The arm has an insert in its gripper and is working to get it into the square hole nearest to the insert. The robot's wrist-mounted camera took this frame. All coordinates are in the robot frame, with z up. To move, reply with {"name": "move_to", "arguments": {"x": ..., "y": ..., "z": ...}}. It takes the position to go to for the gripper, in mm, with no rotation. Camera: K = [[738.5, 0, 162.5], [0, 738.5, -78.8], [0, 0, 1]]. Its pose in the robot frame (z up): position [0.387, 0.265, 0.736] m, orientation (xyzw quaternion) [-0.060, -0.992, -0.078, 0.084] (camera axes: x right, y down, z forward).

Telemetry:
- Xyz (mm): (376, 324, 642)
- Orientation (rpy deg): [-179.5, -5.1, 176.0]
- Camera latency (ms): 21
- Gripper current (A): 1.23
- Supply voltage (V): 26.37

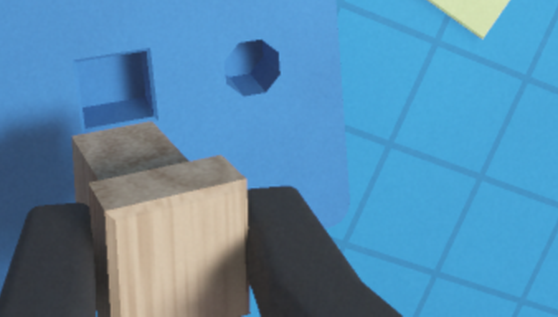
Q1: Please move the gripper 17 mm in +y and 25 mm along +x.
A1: {"name": "move_to", "arguments": {"x": 401, "y": 341, "z": 642}}

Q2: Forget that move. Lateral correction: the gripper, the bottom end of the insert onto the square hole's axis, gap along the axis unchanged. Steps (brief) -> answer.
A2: Now at (376, 324, 642)
Move by (-4, -2, 0)
x: 376 - 4 = 372
y: 324 - 2 = 322
z: 642 + 0 = 642
Answer: {"name": "move_to", "arguments": {"x": 372, "y": 322, "z": 642}}
